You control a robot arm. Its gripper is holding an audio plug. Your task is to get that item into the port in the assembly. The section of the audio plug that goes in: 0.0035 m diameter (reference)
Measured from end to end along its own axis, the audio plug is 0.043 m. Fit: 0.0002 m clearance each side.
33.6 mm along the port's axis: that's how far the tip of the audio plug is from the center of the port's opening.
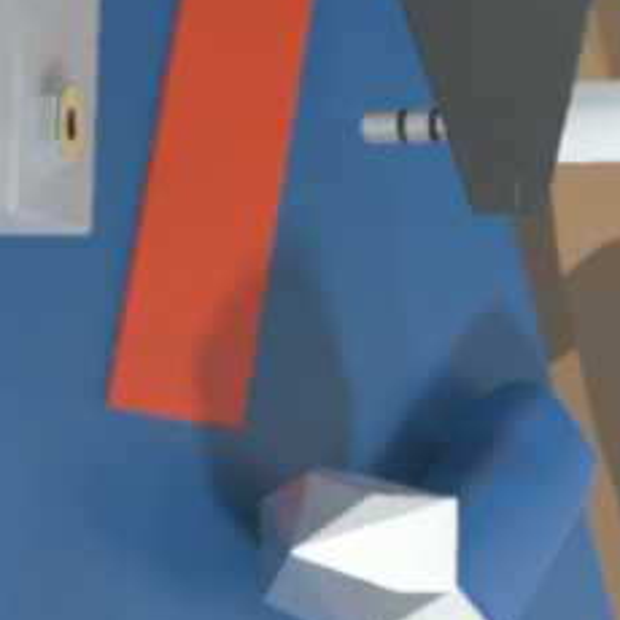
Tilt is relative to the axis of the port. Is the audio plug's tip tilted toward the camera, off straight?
No.

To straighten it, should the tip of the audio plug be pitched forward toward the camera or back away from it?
The tip should be pitched forward toward the camera.

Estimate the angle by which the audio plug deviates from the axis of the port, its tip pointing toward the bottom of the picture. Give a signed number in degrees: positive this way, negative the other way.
1

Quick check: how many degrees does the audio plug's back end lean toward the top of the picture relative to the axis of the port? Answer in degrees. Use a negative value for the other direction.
1

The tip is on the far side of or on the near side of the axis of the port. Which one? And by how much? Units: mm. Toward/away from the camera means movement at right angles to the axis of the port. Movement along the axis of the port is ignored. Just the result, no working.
5.5 mm to the near side

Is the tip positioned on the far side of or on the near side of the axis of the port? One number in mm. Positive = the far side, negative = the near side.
-5.5

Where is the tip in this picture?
[364, 127]

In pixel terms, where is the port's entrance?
[71, 124]

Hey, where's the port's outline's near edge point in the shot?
[65, 124]

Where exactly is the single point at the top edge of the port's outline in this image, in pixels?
[70, 106]

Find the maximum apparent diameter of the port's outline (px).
35

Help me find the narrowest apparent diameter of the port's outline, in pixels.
10

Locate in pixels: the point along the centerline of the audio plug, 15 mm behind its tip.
[498, 123]

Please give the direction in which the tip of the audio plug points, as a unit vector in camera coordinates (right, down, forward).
[-0.98, 0.02, 0.22]

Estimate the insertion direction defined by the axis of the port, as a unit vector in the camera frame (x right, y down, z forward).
[-1.00, 0.00, 0.00]

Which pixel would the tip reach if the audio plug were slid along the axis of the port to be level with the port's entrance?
[56, 127]
